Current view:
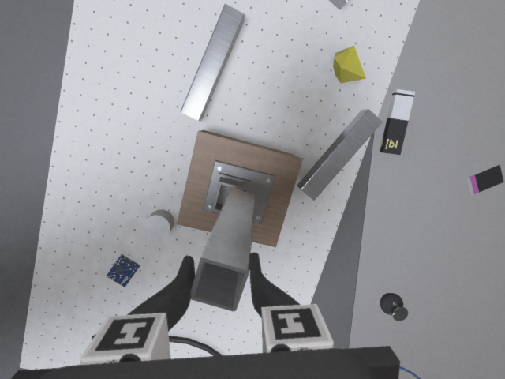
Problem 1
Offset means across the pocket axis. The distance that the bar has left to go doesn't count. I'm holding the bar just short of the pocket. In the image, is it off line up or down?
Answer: up

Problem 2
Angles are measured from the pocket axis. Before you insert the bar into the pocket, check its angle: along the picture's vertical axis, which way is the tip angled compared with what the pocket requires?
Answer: Up

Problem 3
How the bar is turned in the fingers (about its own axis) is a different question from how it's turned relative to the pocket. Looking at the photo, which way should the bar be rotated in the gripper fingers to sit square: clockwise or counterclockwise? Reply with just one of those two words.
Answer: counterclockwise

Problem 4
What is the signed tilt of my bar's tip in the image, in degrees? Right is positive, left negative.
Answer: 5°

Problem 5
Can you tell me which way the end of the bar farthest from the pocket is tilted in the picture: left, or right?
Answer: Left

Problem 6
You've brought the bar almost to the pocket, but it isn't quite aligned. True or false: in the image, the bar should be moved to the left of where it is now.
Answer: True

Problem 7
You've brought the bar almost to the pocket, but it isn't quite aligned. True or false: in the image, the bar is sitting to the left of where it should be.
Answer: False
